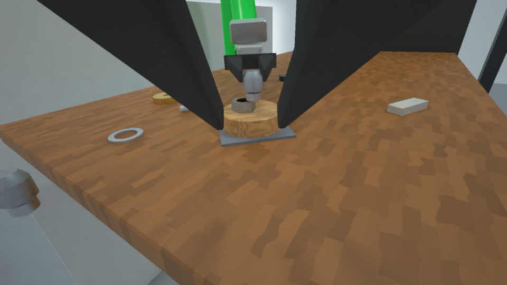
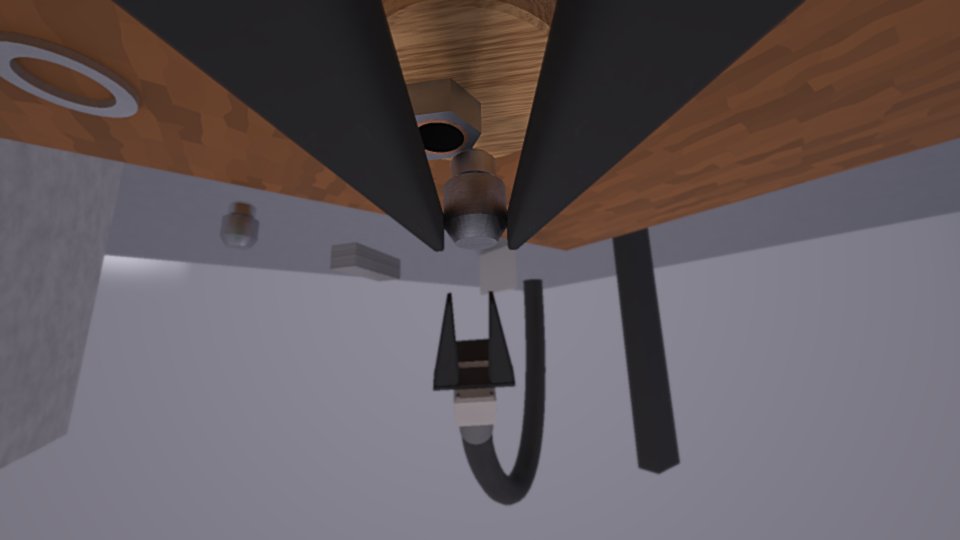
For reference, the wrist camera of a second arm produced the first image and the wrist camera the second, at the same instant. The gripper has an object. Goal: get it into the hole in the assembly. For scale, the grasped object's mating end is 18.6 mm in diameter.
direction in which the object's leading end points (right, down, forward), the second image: [-0.04, -0.97, 0.23]
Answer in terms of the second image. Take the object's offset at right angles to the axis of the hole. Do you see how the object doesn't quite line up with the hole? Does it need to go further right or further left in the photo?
It needs to go further left.
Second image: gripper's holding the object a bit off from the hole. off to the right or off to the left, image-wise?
to the right
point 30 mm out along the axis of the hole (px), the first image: (242, 76)
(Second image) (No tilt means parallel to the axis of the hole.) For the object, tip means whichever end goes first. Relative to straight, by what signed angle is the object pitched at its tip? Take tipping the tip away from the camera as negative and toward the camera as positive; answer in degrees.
-1.7°
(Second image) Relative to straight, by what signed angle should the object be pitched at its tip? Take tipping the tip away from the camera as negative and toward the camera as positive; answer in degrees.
+1.7°
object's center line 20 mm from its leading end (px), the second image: (474, 202)
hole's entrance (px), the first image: (243, 100)
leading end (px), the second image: (473, 157)
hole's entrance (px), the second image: (438, 138)
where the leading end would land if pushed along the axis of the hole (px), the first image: (253, 102)
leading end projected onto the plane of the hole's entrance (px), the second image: (473, 154)
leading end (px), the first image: (253, 101)
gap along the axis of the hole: 1.5 mm
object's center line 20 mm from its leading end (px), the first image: (252, 85)
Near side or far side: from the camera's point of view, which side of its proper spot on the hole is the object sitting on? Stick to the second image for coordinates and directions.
Far side
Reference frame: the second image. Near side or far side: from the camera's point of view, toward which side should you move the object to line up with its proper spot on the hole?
Near side
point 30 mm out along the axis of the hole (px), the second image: (438, 213)
